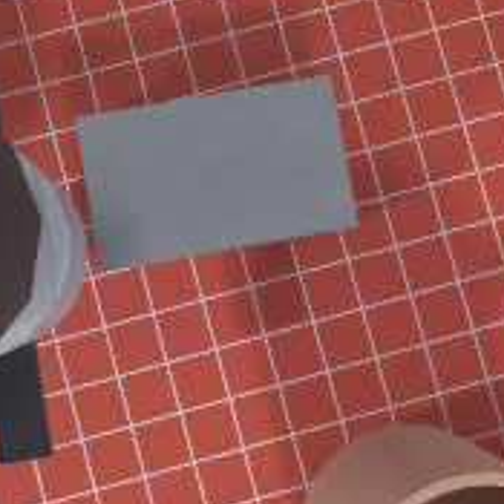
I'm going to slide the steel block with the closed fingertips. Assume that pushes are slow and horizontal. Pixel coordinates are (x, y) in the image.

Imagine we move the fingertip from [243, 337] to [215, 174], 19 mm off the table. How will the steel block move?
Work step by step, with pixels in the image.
In the image, it goes mostly up.
The center of mass is at [214, 176].
The push's line passes through the center of mass.
Pushing up, through the center of mass, slides it with almost no turn.
Answer: It slides along with almost no turn.
